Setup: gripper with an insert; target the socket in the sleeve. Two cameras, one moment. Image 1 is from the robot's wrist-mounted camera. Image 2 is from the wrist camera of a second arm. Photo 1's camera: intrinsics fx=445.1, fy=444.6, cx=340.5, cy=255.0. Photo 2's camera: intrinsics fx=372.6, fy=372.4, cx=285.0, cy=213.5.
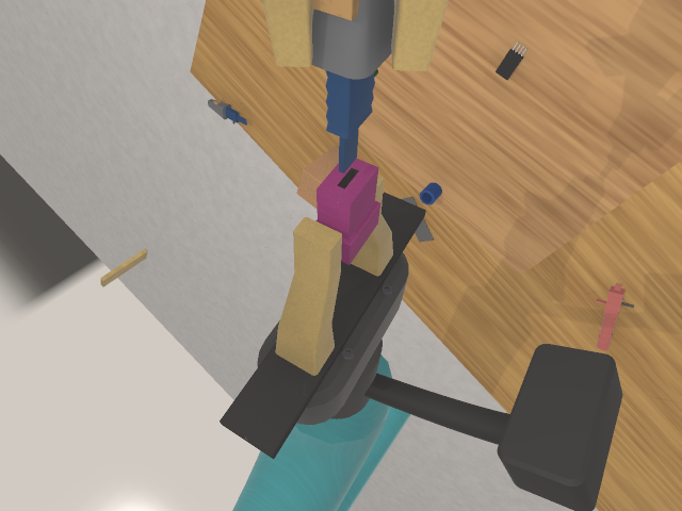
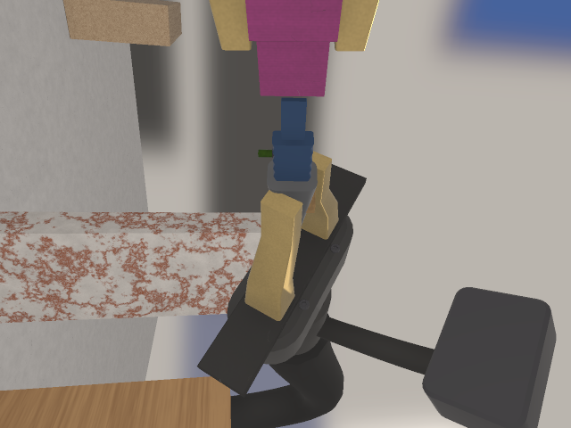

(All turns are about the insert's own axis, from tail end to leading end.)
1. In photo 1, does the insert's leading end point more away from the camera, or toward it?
away
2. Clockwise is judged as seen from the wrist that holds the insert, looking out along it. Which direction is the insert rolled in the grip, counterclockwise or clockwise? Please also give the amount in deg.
clockwise, 28°
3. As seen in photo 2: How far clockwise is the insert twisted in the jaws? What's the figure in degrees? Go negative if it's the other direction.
-28
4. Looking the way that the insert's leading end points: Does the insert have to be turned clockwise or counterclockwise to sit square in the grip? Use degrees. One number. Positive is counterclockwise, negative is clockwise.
28
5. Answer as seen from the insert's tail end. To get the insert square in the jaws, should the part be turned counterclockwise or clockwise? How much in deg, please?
counterclockwise, 28°
